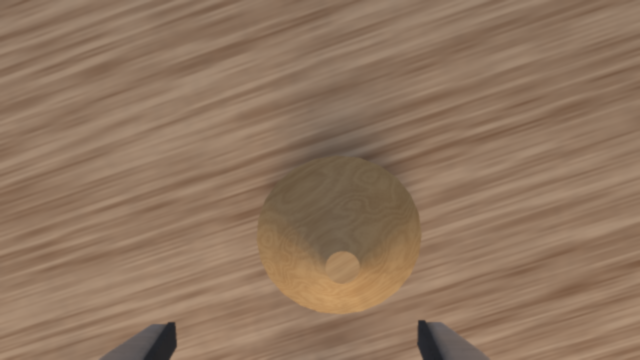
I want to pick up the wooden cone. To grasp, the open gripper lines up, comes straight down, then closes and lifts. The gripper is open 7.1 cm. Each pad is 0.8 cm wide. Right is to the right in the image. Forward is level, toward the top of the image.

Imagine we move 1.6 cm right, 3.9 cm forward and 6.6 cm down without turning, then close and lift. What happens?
The fingers miss it, and close on air.

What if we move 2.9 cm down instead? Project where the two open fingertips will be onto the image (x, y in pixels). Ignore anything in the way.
[201, 292] and [400, 291]

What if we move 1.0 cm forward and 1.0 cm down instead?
[185, 288] and [411, 286]

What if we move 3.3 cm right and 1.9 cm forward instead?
[289, 271] and [536, 269]

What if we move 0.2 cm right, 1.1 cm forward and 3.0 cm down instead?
[205, 263] and [405, 261]

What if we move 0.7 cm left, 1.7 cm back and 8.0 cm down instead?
[216, 282] and [367, 280]
